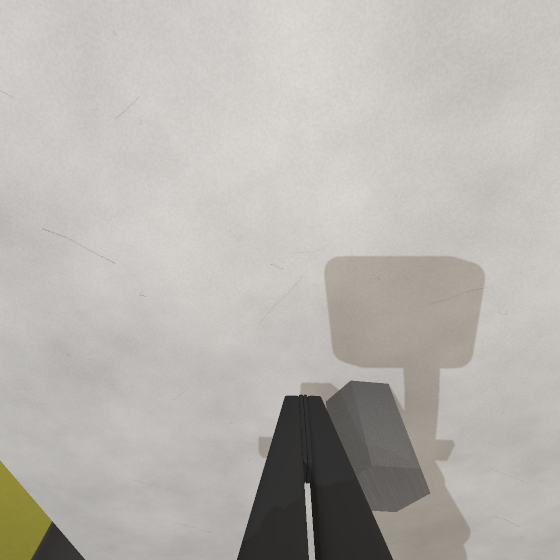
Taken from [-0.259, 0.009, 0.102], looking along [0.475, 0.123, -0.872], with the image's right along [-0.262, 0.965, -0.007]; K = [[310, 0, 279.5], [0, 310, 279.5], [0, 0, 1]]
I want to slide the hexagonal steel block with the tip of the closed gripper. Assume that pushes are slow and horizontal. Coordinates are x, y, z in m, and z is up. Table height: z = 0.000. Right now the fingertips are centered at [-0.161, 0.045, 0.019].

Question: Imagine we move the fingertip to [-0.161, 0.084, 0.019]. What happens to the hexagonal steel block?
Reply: It slides, and turns clockwise by about 55° (seen from above).
